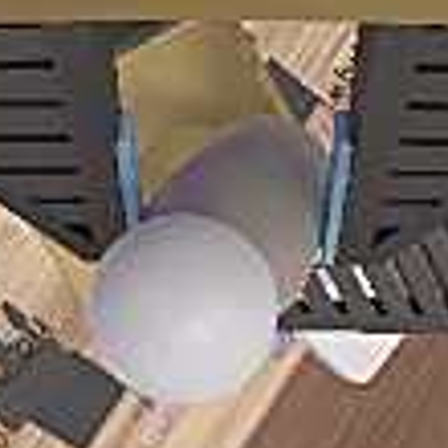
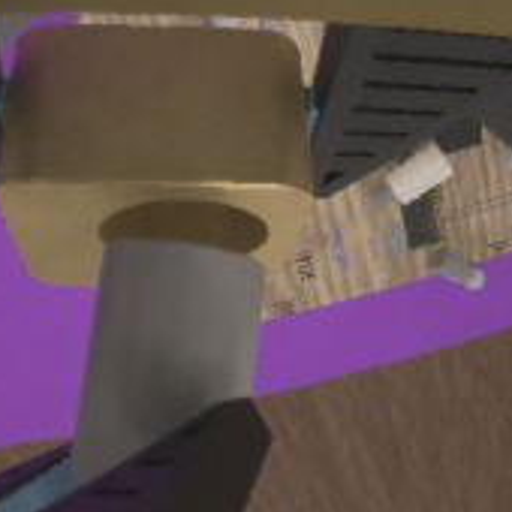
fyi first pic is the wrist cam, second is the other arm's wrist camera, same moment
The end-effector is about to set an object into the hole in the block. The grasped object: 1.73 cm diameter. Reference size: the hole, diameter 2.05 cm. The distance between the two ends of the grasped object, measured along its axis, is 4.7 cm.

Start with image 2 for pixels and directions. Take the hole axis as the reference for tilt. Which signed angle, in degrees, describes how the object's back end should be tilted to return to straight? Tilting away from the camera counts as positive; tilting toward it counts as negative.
-9°
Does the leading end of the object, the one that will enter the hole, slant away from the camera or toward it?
toward
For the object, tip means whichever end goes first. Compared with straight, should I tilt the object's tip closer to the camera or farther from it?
Farther from the camera.
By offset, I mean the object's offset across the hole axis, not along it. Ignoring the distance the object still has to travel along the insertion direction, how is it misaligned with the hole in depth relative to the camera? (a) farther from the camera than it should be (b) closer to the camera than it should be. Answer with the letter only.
b
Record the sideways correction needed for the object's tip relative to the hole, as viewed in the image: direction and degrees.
Left, 7°
